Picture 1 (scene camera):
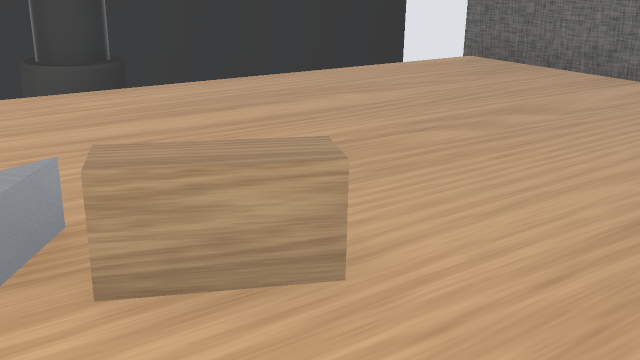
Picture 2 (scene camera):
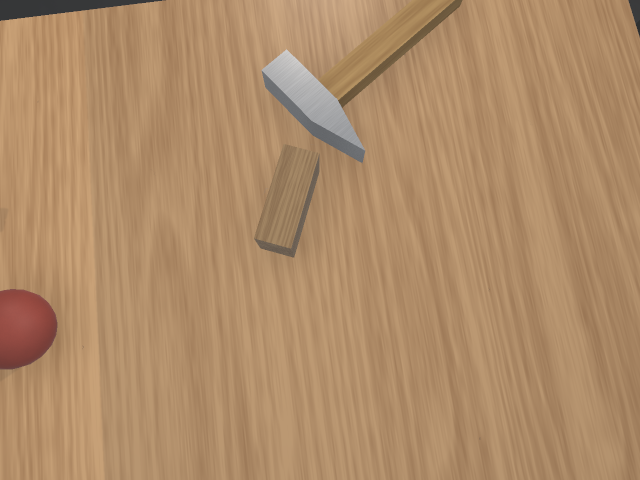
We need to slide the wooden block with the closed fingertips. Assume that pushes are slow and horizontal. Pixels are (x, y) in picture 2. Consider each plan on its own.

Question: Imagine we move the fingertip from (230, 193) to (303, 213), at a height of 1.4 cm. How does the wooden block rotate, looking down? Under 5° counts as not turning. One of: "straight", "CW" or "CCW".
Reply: CCW

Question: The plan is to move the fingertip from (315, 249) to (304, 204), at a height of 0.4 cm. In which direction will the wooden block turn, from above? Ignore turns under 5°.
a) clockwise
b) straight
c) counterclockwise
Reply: c

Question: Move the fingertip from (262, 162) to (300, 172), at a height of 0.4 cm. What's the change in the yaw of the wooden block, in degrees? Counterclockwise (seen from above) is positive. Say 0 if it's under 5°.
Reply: -38

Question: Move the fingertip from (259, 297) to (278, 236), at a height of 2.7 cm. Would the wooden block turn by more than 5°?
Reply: No

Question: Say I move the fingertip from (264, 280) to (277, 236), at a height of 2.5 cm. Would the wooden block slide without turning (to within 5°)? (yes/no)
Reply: yes

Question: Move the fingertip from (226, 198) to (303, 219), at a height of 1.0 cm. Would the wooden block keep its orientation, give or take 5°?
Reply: No.
